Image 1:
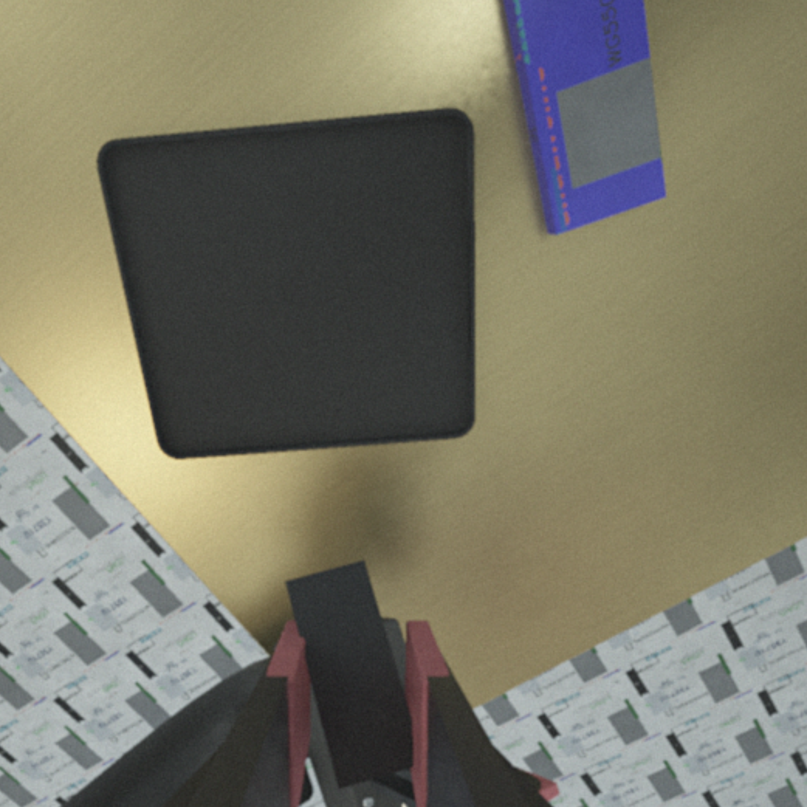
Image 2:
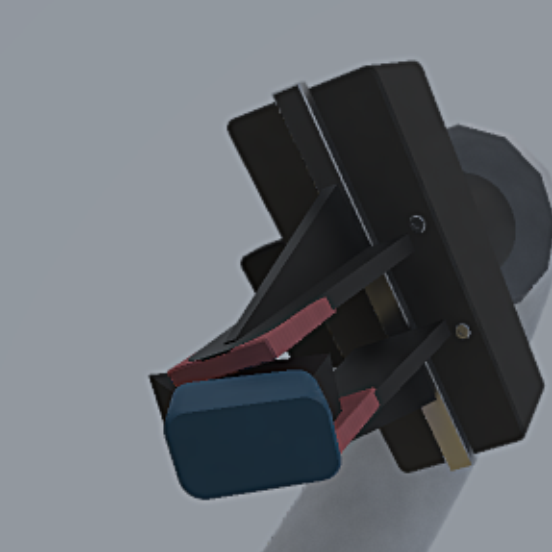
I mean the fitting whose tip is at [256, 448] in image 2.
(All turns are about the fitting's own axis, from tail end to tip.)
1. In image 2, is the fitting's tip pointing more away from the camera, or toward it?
Toward

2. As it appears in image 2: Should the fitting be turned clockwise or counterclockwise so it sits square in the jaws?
Counterclockwise
